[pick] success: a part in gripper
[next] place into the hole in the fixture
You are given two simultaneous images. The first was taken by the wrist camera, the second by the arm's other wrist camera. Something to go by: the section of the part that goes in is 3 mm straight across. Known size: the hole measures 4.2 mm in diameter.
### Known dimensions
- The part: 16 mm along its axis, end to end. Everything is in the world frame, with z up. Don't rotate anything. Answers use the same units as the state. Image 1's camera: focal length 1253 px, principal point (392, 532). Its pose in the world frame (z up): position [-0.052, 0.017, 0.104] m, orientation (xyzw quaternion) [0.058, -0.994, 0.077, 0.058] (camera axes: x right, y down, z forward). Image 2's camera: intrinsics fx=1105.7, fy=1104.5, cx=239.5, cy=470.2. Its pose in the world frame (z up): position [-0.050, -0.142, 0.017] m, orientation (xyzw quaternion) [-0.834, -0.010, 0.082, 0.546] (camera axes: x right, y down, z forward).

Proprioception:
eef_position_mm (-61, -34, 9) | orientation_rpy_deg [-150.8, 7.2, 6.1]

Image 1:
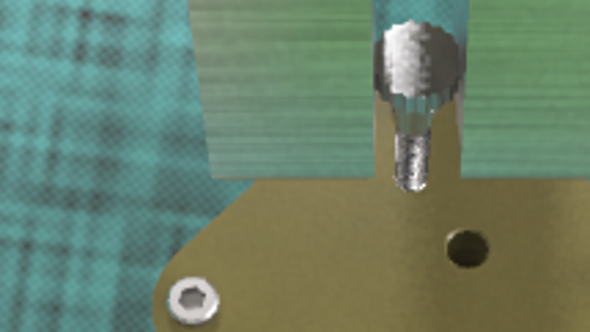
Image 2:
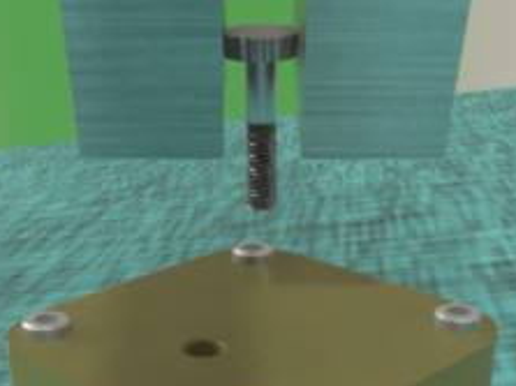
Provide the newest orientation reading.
[-150.8, 7.2, 6.1]
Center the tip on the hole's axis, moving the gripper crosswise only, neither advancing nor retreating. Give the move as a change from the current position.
(-6, -2, 1)
